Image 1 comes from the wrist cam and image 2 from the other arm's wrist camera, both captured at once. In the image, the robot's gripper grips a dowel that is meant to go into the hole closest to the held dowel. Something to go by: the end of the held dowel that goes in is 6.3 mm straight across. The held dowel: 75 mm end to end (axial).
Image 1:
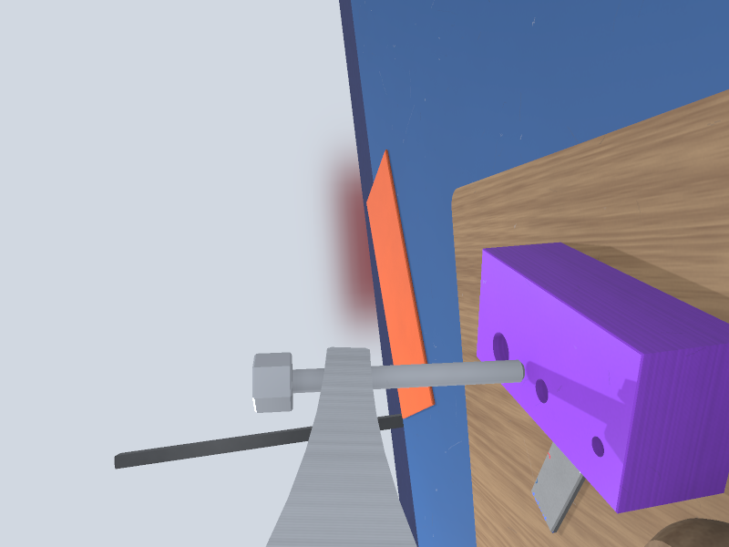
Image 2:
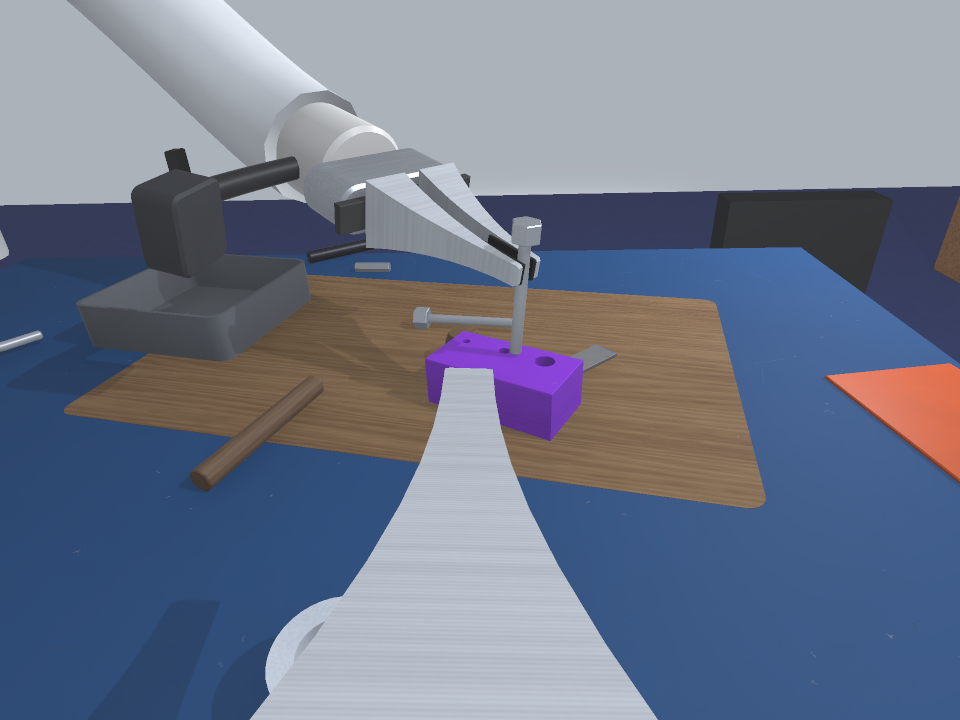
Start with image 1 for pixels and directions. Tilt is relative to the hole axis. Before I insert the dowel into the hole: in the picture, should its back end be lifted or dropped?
Dropped

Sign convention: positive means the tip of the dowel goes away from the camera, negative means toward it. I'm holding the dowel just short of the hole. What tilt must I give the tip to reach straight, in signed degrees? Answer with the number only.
4.3

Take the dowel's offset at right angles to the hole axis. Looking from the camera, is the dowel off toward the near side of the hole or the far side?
Far side

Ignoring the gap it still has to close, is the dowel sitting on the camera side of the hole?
No

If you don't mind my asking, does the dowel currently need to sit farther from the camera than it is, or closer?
closer

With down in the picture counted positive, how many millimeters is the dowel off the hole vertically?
-6 mm

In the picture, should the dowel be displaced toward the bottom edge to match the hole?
Yes
